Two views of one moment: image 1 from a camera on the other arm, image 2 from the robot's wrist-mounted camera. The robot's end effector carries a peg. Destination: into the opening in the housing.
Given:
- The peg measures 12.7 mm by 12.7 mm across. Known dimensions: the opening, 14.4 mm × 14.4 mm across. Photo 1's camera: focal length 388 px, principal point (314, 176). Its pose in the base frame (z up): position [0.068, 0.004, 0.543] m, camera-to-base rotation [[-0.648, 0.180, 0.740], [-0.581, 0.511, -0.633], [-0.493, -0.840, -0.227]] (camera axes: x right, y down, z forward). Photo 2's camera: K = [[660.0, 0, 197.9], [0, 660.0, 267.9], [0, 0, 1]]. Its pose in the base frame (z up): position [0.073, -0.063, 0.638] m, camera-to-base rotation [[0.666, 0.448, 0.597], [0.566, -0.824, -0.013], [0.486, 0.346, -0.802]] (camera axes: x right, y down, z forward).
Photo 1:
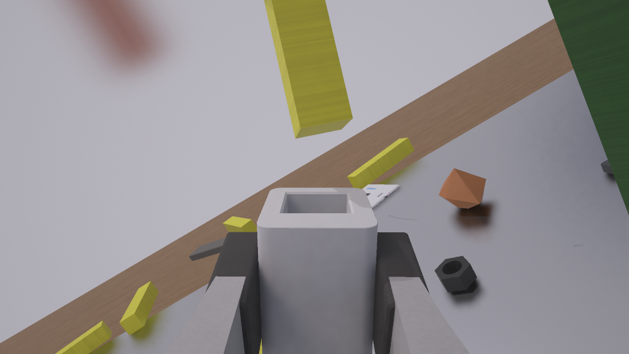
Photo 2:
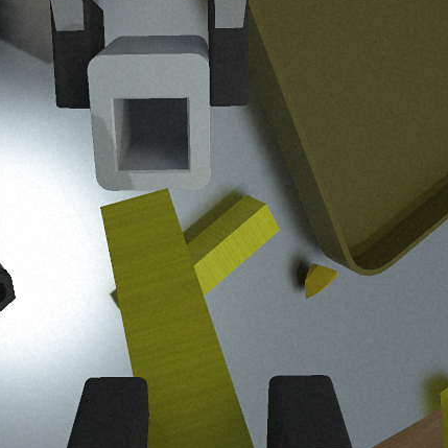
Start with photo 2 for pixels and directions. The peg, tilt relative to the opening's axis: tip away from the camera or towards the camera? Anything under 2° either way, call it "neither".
Towards
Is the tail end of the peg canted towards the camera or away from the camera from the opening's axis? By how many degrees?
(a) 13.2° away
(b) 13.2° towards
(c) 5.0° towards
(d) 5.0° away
a
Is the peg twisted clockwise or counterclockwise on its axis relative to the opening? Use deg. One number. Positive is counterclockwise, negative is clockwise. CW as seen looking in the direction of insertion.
11.0
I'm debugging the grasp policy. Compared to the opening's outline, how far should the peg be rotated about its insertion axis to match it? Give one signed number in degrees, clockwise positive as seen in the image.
11.0°
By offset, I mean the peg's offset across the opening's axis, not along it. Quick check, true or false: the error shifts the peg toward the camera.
False
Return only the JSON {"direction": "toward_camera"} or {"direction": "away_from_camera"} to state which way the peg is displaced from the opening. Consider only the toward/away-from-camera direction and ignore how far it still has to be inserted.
{"direction": "away_from_camera"}
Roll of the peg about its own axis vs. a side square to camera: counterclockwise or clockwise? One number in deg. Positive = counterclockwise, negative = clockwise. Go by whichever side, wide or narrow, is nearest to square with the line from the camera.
1.7
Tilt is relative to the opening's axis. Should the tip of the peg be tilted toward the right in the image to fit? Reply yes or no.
yes
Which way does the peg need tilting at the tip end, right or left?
Right
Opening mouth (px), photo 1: (317, 201)
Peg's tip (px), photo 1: (322, 129)
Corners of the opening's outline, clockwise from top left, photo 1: (287, 192), (346, 192), (352, 212), (282, 212)
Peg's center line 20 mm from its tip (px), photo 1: (304, 52)
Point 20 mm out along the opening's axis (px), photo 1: (317, 111)
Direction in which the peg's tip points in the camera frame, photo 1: [0.22, 0.97, -0.06]
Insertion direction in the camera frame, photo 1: [0.00, 0.97, 0.25]
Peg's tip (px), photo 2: (142, 223)
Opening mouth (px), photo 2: (151, 135)
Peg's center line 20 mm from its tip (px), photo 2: (161, 296)
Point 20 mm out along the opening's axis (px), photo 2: (143, 163)
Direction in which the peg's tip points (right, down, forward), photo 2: [-0.22, -0.65, 0.72]
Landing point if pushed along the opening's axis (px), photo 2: (147, 198)
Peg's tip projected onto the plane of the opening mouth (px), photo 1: (322, 185)
